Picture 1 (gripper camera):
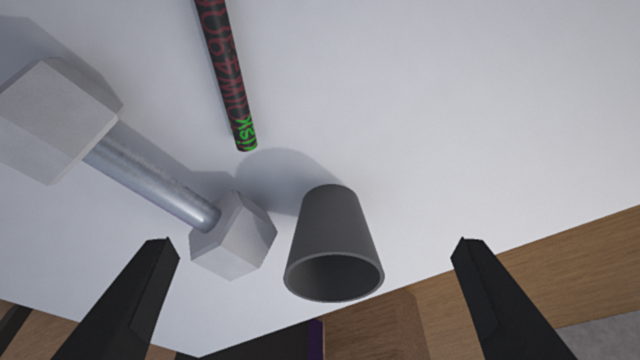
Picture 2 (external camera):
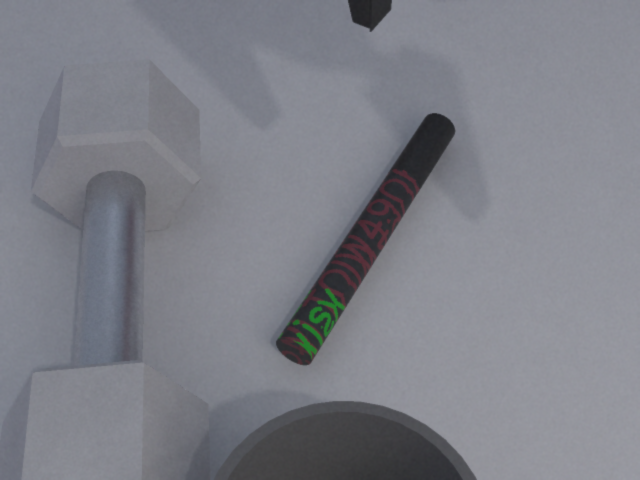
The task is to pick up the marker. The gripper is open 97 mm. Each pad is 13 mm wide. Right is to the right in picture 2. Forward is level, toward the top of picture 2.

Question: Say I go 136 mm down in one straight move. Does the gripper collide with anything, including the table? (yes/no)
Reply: yes
